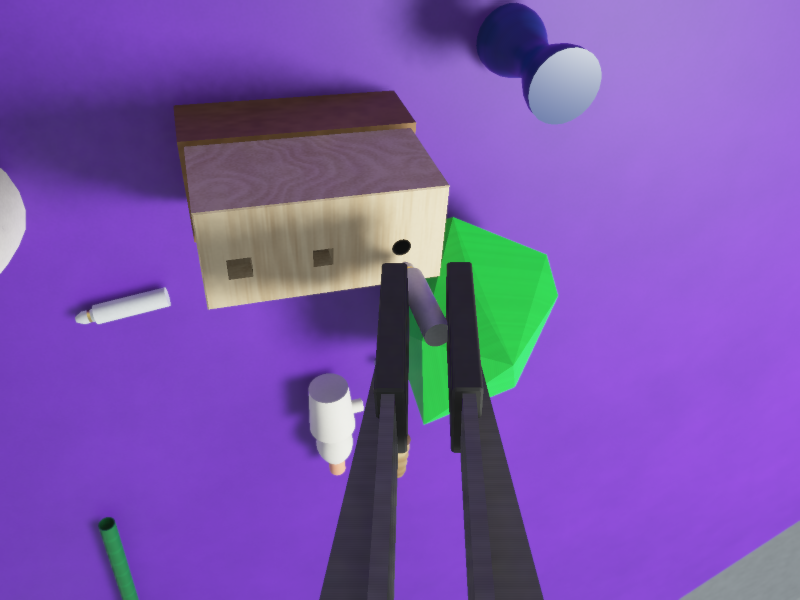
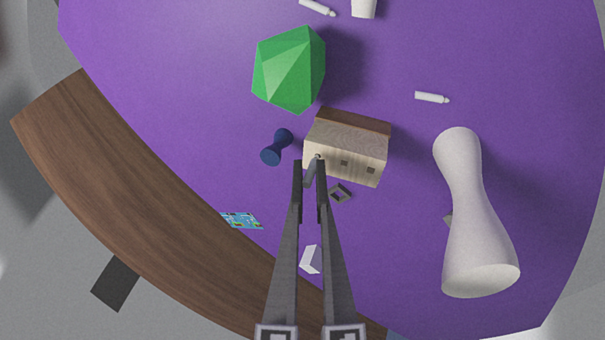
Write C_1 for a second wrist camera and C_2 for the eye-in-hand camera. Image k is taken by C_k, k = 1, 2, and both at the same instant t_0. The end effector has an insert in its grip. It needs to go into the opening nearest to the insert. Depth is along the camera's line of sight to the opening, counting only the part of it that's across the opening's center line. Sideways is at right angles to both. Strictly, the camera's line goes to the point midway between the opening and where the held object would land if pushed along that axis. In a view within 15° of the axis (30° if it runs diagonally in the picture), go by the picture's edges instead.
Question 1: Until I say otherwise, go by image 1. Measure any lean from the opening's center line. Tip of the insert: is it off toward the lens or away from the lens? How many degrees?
Away from the lens, 4°

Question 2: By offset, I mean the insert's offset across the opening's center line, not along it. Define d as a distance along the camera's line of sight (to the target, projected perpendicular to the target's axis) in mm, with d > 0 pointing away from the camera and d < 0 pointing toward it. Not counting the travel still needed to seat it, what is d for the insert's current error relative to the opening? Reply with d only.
3.0

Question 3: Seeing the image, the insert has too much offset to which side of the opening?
The left

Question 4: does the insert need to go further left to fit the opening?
no

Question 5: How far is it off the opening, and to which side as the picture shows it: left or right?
1.4 mm to the left
